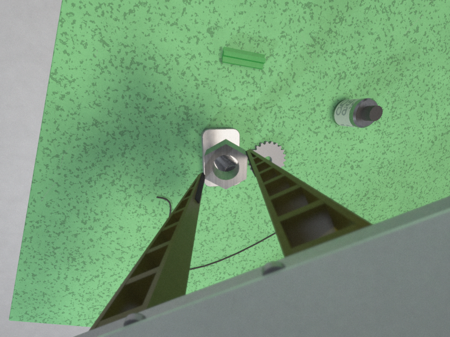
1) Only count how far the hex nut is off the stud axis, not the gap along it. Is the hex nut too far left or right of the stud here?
left

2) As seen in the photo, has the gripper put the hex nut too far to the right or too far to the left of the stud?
It has put it too far to the left.

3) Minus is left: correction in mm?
8 mm

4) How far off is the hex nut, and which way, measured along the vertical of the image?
15 mm toward the top

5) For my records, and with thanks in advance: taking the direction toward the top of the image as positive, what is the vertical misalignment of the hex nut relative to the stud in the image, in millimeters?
+15 mm

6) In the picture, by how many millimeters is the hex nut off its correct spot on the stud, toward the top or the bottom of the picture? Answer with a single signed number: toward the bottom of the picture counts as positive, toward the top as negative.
-15 mm

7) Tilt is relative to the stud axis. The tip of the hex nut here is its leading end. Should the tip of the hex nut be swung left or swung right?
It should be swung left.

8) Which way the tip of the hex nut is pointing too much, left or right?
It points too much to the right.
